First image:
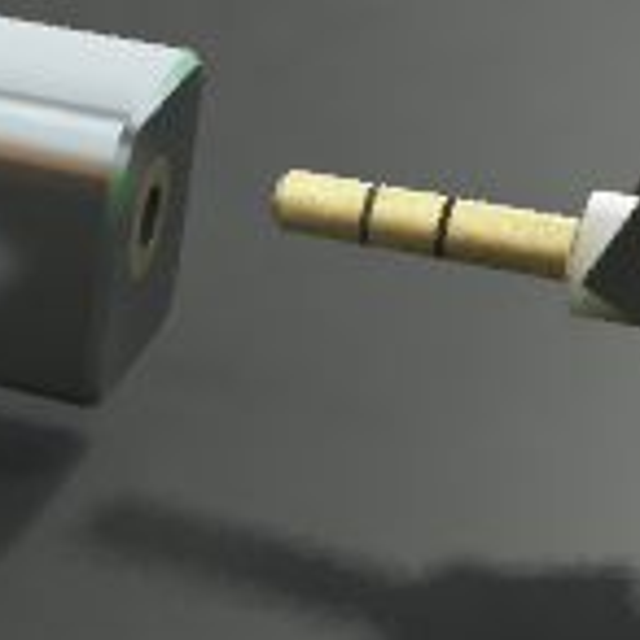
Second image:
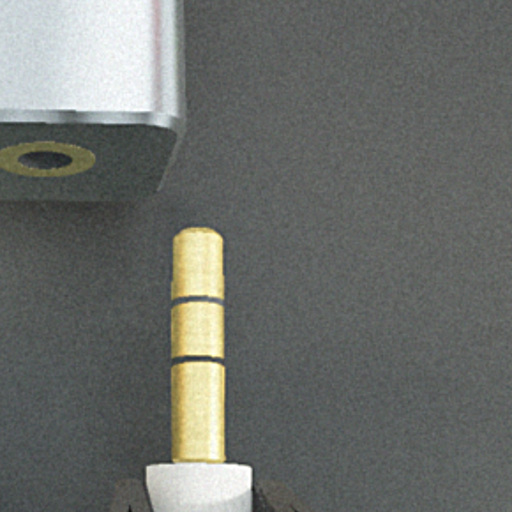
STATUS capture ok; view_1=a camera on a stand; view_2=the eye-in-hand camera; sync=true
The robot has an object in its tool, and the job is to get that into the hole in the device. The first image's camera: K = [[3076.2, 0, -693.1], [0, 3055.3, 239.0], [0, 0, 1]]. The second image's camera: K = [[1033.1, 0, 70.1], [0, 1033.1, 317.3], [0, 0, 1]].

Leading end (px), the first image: (278, 198)
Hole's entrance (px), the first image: (149, 217)
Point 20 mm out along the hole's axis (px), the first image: (353, 259)
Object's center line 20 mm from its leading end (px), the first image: (478, 234)
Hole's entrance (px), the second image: (45, 160)
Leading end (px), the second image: (197, 232)
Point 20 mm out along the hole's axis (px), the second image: (44, 315)
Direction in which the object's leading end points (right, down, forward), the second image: [0.02, -0.97, 0.22]
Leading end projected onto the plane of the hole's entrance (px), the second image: (195, 170)
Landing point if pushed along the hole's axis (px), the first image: (198, 182)
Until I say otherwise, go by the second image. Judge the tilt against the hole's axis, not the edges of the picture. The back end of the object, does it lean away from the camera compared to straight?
No
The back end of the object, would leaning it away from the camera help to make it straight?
Yes
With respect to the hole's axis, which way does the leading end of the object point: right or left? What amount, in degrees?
Right, 1°
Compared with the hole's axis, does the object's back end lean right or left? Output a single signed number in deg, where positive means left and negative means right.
1
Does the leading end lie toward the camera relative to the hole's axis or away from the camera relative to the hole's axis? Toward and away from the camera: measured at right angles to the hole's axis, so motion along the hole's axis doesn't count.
Away
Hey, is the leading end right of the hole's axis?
Yes
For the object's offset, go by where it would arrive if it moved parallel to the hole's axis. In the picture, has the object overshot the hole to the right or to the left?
It has overshot to the right.
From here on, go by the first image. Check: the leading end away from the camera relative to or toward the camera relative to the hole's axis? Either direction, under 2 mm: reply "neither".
Away
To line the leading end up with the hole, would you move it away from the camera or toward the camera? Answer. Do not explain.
Toward
